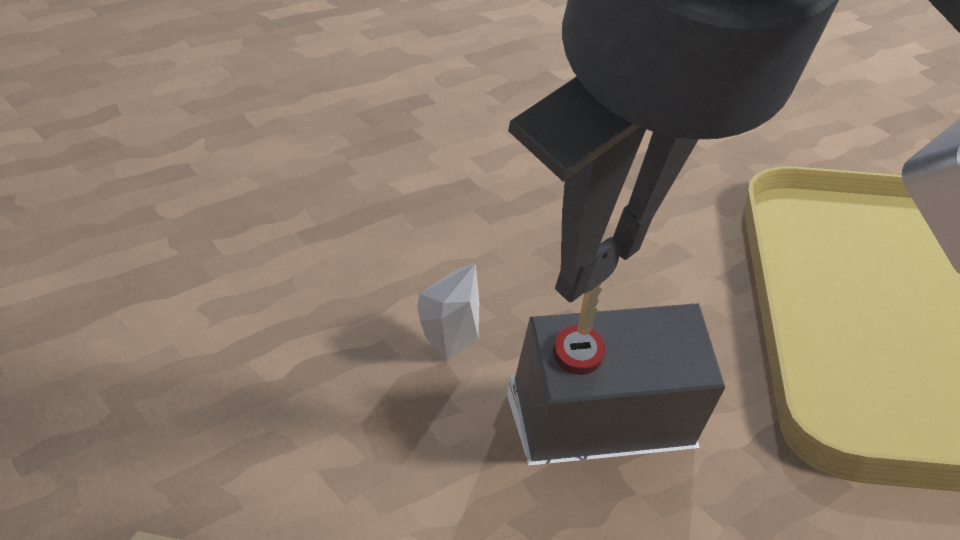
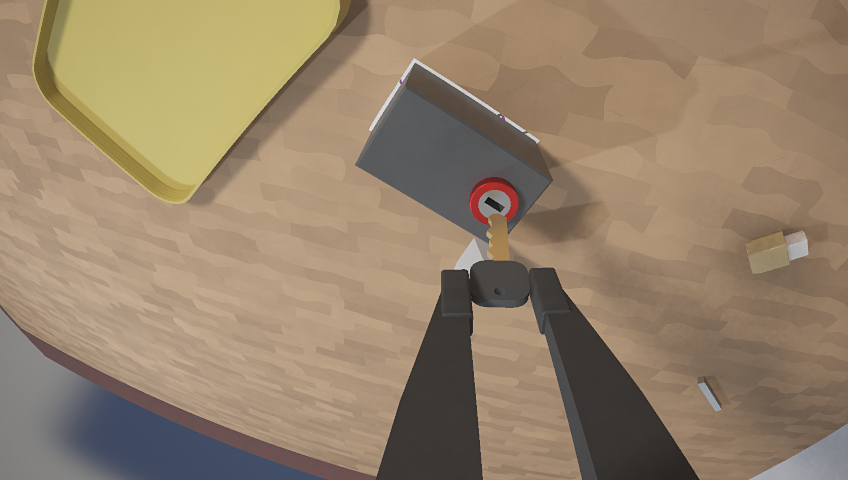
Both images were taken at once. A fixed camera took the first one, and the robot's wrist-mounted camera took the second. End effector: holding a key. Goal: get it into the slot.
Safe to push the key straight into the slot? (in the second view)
No. Tilt the key's tail end 3 degrees right and 5 degrees toward the camera, pivoting on its tip. Twist it 34 degrees clockwise, as seen from its tail end. Then guide it straight in.
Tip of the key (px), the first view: (585, 332)
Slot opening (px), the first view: (580, 346)
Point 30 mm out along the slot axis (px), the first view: (592, 307)
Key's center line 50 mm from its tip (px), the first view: (600, 253)
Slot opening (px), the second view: (494, 204)
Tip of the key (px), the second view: (495, 216)
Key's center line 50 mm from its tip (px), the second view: (499, 296)
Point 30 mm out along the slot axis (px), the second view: (499, 238)
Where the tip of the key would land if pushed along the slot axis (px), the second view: (494, 204)
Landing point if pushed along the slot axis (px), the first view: (580, 345)
